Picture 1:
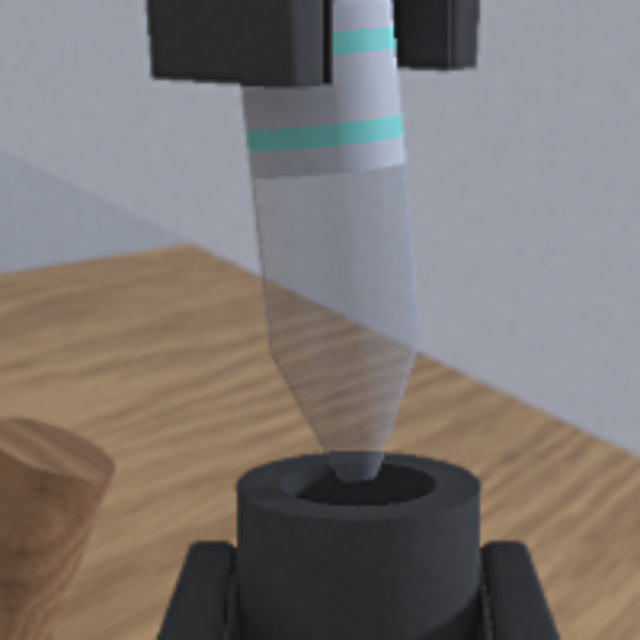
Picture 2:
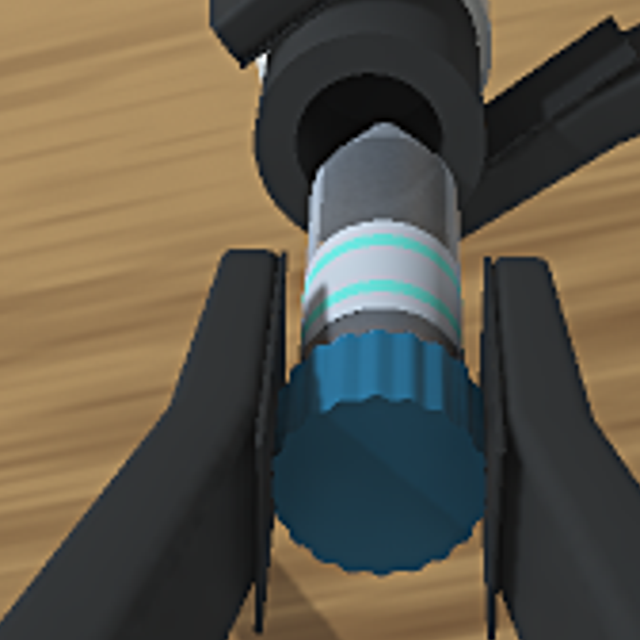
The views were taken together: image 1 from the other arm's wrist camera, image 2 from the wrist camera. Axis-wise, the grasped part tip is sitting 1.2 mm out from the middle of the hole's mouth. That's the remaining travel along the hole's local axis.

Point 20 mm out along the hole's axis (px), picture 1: x=358, y=273
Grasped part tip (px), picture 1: x=357, y=477
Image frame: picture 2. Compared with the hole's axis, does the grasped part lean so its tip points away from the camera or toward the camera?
Toward
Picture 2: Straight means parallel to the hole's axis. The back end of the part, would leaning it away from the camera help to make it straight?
No
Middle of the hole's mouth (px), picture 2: x=369, y=144
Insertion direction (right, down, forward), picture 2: [0.02, -0.42, 0.91]
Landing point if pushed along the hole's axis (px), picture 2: x=385, y=134
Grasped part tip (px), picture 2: x=385, y=138
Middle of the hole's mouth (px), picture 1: x=358, y=483
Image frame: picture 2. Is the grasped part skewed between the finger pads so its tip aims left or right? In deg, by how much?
0.4° left
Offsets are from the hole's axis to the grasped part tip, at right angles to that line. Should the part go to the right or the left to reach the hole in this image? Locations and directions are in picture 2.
The left
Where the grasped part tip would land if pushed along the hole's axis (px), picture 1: x=357, y=489
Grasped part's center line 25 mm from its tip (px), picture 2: x=383, y=269
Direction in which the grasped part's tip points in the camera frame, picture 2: [0.02, -0.52, 0.86]
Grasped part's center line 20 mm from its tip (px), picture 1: x=336, y=263
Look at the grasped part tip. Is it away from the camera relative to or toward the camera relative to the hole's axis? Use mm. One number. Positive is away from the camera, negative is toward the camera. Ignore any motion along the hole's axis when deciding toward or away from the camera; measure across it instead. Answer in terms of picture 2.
-1.1
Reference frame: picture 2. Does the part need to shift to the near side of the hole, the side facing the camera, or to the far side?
far
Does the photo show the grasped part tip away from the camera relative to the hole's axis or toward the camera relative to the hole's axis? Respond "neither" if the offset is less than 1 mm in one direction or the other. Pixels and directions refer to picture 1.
Toward
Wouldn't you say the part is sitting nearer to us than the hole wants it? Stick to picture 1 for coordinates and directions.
Yes
